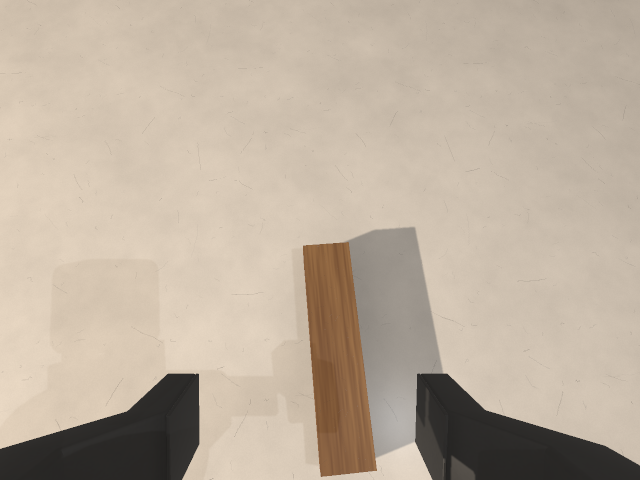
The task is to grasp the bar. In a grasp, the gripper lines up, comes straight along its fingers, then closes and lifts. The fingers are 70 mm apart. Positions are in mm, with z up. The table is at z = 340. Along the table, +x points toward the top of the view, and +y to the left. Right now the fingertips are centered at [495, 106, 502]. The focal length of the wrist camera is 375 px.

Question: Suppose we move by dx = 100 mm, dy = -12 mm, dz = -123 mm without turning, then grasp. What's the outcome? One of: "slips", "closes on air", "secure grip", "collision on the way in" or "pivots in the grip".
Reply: closes on air

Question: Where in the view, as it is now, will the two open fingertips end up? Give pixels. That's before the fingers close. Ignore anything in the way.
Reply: [278, 245] and [375, 246]

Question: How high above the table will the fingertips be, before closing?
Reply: 39 mm
